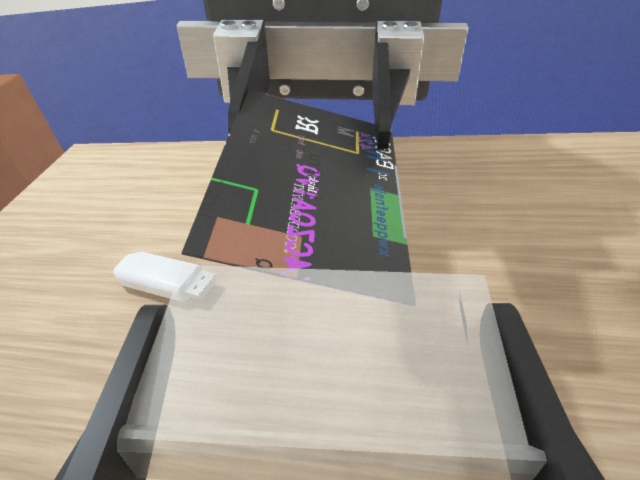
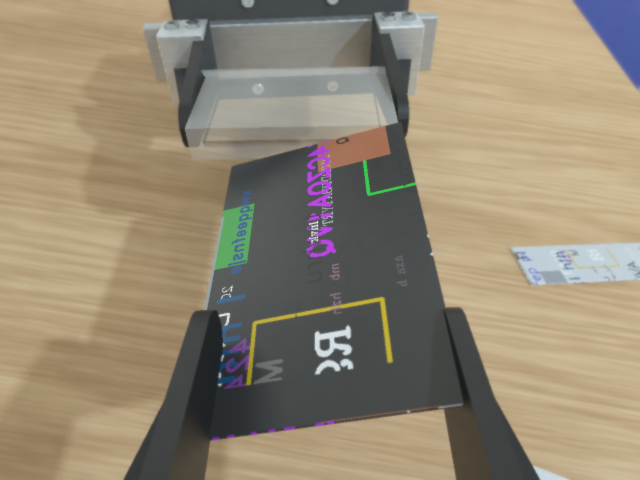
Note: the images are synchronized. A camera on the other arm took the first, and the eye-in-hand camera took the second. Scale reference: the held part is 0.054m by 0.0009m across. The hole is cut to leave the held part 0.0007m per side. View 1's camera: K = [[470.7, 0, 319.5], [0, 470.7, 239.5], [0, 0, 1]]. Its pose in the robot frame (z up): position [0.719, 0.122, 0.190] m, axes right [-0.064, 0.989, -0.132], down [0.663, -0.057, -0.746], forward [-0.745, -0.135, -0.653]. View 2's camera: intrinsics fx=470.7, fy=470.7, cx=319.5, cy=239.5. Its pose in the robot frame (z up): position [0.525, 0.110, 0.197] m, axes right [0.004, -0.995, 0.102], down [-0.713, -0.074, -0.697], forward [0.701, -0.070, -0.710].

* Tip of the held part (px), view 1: [302, 280]
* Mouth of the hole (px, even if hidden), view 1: [331, 286]
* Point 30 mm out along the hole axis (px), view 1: [335, 200]
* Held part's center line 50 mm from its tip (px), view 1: [314, 162]
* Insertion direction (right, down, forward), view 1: [-0.06, 0.69, -0.72]
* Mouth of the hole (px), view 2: [292, 142]
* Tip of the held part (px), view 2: [313, 145]
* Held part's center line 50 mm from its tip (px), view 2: [314, 271]
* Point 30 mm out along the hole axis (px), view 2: [287, 204]
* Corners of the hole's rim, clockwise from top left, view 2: [202, 141], [382, 137], [382, 144], [203, 147]
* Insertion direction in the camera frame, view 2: [0.00, -0.69, 0.73]
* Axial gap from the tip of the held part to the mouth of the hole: 1.6 mm
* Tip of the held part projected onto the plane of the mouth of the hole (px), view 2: [313, 142]
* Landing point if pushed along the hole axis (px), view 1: [301, 286]
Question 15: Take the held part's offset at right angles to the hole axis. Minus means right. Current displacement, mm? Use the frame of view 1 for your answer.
6.5 mm
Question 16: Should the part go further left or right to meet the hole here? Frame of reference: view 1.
right
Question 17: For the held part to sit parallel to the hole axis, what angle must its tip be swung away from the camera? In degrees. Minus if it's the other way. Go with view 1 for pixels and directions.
3
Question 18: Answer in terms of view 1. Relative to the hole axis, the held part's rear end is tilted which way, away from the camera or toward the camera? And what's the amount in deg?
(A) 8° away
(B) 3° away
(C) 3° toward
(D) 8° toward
B
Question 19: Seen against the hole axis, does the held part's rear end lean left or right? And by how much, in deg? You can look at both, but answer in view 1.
0°
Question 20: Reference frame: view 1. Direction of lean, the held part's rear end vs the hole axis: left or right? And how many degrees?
0°
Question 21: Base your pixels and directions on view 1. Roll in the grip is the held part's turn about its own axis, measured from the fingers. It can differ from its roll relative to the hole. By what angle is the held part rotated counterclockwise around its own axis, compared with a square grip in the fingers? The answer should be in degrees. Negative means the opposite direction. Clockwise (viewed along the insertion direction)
16
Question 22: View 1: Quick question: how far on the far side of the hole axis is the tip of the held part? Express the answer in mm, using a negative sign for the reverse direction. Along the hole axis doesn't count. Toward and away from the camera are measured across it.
0.6
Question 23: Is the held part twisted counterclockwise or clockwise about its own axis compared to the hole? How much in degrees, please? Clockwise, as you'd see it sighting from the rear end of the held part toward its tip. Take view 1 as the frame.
Counterclockwise, 16°
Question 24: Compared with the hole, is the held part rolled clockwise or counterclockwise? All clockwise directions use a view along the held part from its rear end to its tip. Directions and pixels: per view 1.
Counterclockwise
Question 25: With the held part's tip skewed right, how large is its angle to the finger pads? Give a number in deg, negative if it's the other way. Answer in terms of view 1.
1
